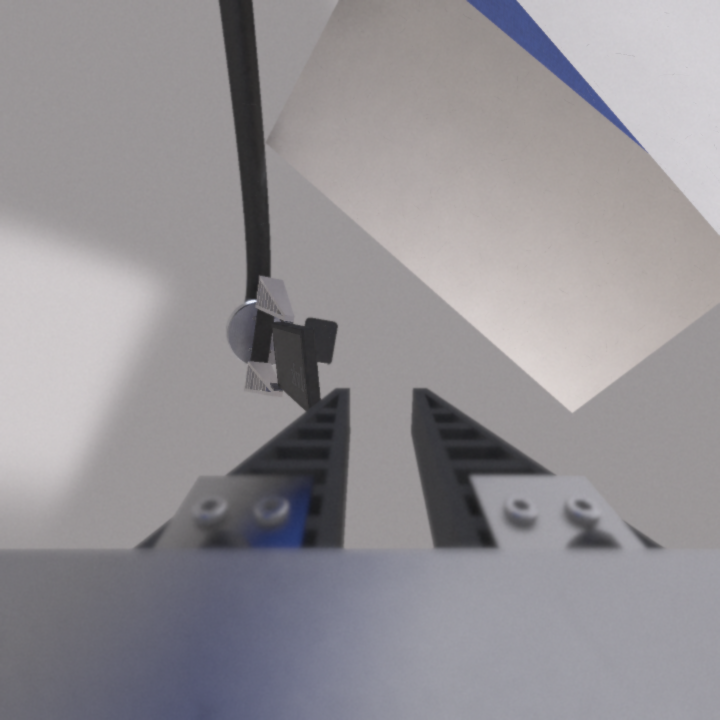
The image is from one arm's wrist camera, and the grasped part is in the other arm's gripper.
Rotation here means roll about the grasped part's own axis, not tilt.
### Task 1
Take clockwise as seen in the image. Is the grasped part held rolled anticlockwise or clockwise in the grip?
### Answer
anticlockwise
